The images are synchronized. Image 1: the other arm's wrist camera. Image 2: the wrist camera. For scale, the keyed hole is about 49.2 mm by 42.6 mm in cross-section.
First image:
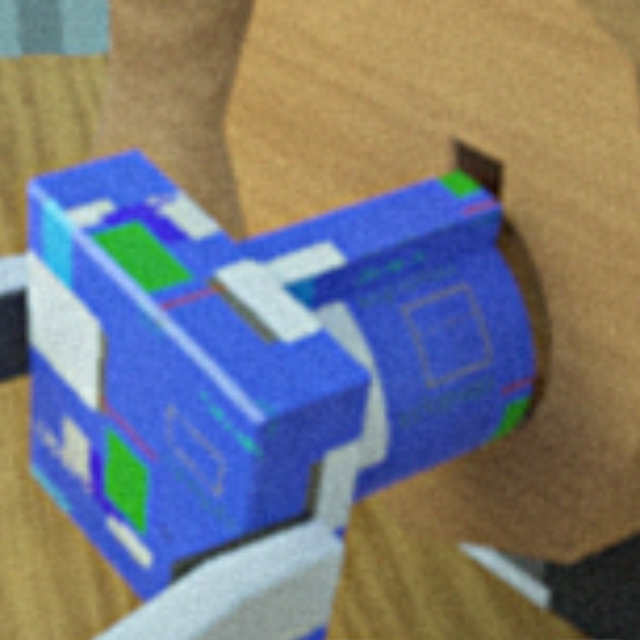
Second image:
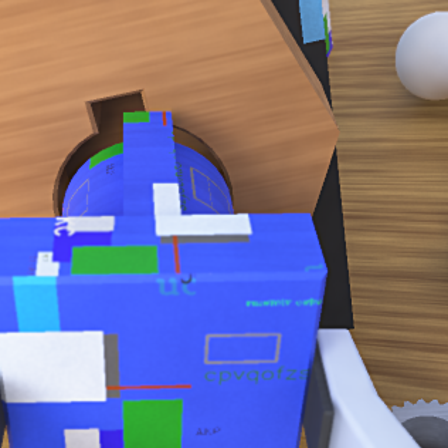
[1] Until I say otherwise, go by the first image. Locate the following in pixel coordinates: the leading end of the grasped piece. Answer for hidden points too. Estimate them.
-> (450, 325)
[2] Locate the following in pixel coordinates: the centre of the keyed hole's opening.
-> (463, 312)
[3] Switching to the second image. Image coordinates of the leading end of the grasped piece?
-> (147, 215)
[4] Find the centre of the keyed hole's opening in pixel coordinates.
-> (143, 205)
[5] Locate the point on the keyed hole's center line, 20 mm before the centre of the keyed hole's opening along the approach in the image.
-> (142, 248)
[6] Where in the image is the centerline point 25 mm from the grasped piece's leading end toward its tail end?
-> (150, 277)
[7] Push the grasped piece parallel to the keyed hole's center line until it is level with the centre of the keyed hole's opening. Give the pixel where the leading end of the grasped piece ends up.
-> (147, 208)
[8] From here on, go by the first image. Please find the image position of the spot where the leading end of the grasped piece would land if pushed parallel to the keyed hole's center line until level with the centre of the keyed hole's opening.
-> (466, 320)
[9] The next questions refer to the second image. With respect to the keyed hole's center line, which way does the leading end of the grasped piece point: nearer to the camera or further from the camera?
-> Nearer
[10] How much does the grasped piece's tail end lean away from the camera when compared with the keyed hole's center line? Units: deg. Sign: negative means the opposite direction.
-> 2
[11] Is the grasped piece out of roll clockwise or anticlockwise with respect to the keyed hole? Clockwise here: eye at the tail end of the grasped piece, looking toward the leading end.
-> Clockwise
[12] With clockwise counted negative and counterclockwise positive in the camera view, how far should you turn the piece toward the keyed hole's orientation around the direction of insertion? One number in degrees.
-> +13°
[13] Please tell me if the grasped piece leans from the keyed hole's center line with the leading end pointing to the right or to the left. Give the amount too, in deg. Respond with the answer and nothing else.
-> Left, 1°
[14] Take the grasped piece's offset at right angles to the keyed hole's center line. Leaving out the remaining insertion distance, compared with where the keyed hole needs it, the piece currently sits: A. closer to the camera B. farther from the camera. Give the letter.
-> B
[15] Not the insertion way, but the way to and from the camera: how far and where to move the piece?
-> 1 mm closer to the camera
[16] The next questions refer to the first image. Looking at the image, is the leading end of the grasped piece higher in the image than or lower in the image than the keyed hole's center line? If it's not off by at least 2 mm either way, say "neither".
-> neither
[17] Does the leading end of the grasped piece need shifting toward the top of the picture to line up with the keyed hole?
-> Yes
